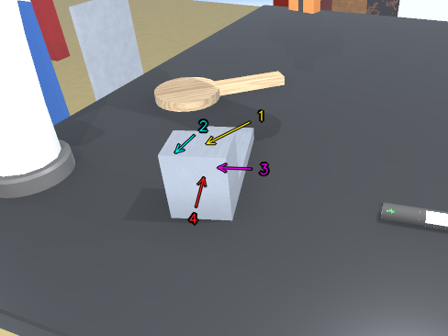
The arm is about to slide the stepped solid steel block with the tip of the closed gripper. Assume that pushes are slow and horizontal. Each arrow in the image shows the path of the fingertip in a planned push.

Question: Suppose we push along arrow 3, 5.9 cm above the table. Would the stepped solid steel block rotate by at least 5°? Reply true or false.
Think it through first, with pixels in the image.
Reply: The push goes from [251, 169] to [218, 167].
In the image, it goes mostly left.
The center of mass is at [210, 167]. Projected to the push's height, it's at [206, 139].
The push's line passes below the center of mass.
Pushing left, below the center of mass, turns it clockwise.
Answer: true
